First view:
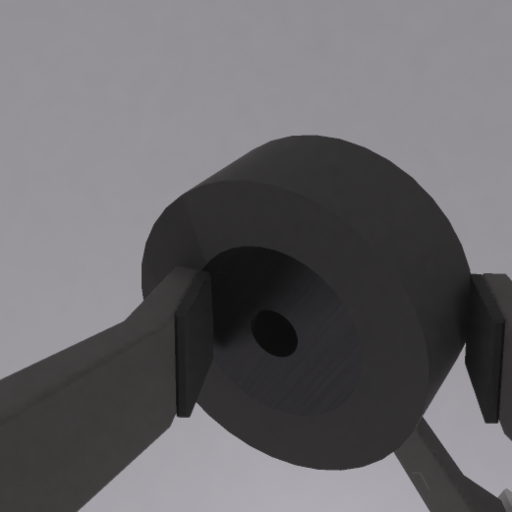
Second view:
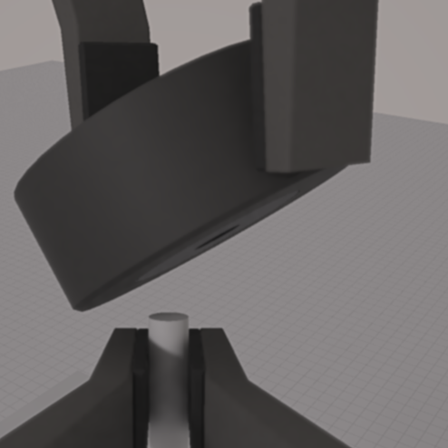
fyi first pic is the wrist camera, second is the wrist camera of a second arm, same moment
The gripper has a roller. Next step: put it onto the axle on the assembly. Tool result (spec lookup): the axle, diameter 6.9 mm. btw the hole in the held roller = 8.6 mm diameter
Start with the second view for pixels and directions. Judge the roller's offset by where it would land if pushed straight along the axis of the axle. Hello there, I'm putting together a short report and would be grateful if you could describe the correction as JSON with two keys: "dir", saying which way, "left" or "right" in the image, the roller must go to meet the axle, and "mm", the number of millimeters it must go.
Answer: {"dir": "left", "mm": 8.1}
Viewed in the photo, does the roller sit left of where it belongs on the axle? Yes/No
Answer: No
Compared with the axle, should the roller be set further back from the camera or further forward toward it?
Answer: Further back
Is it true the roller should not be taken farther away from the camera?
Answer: No
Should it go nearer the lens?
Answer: No
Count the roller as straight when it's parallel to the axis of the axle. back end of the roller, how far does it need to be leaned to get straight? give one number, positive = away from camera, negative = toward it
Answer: -12°
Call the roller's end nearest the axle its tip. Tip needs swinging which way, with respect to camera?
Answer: Away from the camera.
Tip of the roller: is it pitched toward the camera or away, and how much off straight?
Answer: Toward, 12°
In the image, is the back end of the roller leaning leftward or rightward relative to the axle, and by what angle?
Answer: Leftward, 29°
